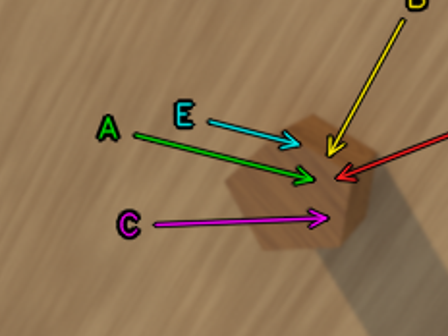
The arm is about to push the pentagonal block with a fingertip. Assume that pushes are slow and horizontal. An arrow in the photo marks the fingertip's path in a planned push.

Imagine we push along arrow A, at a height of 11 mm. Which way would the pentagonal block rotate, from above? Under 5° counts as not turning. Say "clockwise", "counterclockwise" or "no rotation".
no rotation

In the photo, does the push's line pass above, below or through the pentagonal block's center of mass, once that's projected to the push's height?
Through it

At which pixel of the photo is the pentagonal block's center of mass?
[308, 184]

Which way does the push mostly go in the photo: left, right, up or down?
right

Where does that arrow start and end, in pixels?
From [135, 135] to [311, 179]
